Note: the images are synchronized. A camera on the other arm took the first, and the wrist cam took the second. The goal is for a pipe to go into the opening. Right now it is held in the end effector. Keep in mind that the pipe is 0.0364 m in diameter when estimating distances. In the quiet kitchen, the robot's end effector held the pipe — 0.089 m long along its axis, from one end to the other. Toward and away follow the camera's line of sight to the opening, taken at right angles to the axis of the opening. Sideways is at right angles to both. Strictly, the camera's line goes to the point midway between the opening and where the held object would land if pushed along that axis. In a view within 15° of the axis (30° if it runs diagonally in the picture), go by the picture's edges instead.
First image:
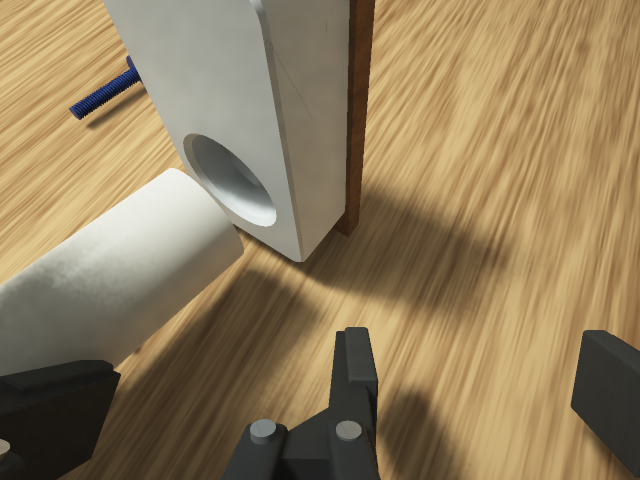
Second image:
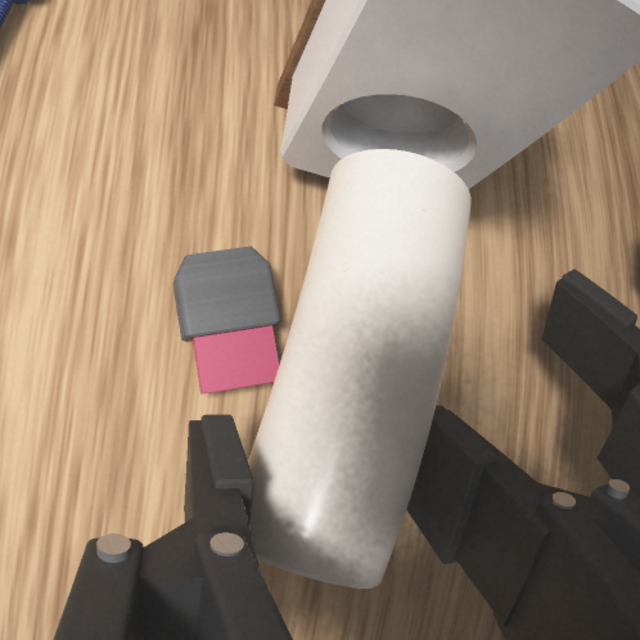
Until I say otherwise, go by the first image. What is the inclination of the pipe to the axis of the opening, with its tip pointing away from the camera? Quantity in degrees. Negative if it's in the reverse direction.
-1
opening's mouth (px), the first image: (229, 183)
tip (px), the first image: (205, 214)
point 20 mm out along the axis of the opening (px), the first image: (188, 223)
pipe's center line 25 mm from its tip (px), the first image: (141, 264)
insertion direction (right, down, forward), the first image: [0.58, -0.71, 0.41]
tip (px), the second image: (400, 192)
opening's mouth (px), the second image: (399, 141)
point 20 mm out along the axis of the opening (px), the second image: (393, 212)
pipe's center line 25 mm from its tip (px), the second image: (382, 284)
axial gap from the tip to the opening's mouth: 14.0 mm
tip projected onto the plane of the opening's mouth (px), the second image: (404, 144)
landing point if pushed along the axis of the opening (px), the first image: (233, 186)
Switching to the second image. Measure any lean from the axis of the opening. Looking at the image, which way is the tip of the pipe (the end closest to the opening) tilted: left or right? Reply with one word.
right
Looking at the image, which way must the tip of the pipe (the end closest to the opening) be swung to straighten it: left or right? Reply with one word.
left
